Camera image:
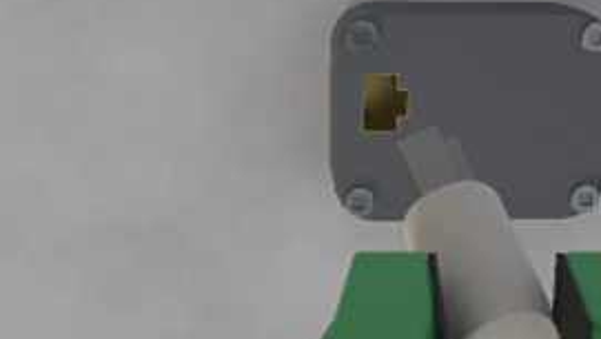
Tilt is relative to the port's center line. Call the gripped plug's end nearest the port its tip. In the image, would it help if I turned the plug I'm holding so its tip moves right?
Yes
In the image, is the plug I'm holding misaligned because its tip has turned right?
No
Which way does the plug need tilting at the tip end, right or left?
Right
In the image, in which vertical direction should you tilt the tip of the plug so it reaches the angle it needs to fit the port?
Down
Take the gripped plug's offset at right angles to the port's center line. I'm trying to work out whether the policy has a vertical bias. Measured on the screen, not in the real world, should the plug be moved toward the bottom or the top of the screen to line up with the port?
Bottom
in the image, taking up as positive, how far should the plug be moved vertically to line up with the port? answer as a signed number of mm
-4.5 mm
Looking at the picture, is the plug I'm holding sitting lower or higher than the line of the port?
higher
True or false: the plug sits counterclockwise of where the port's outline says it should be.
True.
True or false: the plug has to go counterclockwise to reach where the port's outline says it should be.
False.
